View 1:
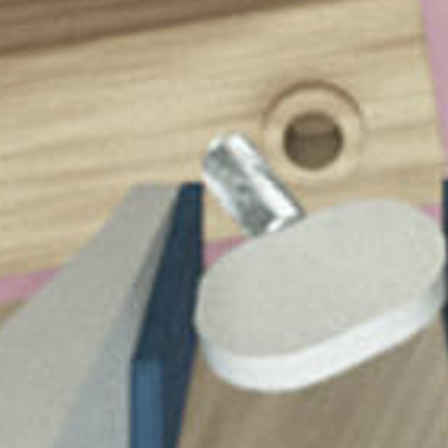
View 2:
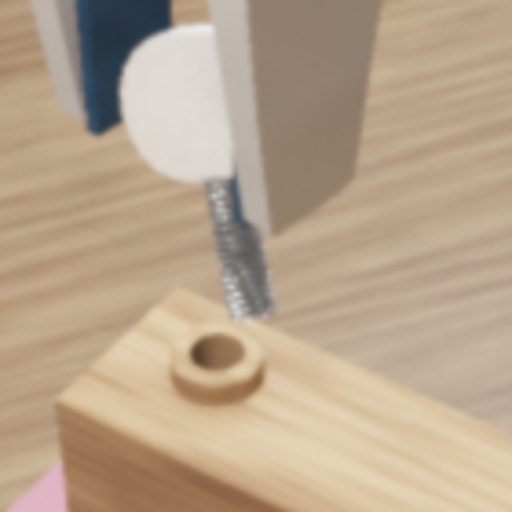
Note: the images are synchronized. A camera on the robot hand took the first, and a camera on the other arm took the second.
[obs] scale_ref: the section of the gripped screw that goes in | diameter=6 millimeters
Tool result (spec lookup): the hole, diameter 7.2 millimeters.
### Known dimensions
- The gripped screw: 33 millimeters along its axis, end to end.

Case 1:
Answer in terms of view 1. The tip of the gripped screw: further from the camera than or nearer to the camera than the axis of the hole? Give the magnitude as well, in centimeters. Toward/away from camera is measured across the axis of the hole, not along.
0.15 cm nearer
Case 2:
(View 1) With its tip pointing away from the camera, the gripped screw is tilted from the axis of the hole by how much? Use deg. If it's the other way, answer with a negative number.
-8
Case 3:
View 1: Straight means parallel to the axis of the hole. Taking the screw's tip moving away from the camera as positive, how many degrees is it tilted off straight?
-8°
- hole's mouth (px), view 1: (313, 140)
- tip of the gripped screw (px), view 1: (227, 158)
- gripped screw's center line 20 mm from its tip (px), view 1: (302, 261)
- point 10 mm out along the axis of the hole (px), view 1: (312, 172)
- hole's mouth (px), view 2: (217, 352)
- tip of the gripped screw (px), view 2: (252, 315)
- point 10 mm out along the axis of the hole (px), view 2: (215, 288)
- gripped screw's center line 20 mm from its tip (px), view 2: (220, 144)
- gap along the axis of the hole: 1.23 cm
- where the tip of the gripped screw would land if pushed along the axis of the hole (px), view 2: (254, 394)
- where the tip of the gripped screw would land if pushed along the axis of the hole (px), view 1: (235, 120)
